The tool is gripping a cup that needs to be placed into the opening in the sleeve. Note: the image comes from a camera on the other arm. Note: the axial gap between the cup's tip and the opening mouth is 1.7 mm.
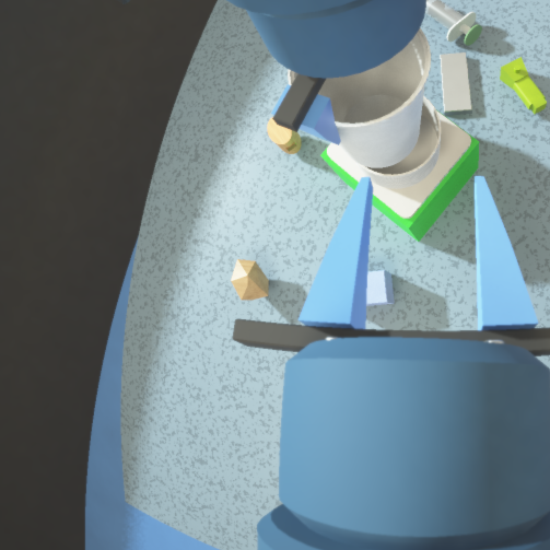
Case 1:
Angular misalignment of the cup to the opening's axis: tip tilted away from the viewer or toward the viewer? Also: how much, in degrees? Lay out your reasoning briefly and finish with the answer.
If it were straight, the cup would be seen about 22° from end-on
It's seen about 25° from end-on
Its back end leans 25 - 22 = 3° away from the viewer, so its tip points toward the viewer
Answer: 3° toward
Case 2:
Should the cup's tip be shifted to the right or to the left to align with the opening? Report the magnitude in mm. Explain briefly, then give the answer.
Tip at [379, 129], opening at [392, 129]
Gap along the axis ≈ 1.7 mm
Pushed straight in, it lands at [379, 130]
Its miss has a component of 13.0 px to the left
Scale that way ≈ 1.63 px/mm
Offset = 13.0 / 1.63 = 8.0 mm
Answer: 8.0 mm right
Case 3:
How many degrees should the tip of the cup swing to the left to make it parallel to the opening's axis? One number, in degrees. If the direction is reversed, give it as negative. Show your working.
Tip at [379, 129]
50 mm back along its center line: [366, 89]
If it were straight, that would be at [368, 94]
The difference has a component of 0.3 px to the left
At about 2.0 px/mm, that's 0.3 / 2.0 = 0.2 mm
Its back end leans asin(0.2 / 50) = 0° that way
Answer: 0
